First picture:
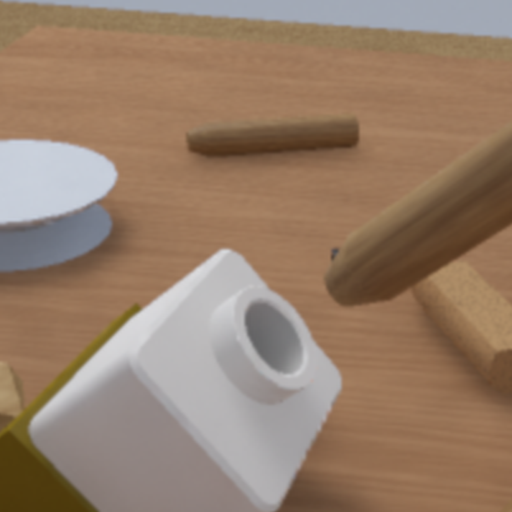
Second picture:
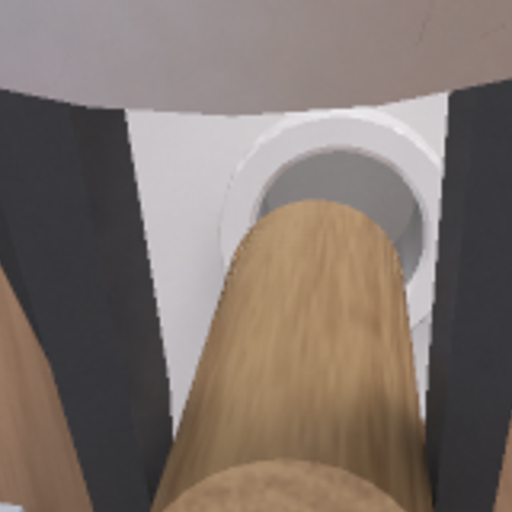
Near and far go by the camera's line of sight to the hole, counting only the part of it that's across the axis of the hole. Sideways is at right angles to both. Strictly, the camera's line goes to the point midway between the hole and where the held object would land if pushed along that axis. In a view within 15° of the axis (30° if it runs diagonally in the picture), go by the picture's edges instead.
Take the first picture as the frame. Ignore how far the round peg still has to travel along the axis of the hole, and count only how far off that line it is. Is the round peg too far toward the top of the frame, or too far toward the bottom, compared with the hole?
Too far toward the top

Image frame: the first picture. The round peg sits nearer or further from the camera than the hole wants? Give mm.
Nearer, 2.8 mm.

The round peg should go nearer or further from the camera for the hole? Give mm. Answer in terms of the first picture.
Further, 2.8 mm.
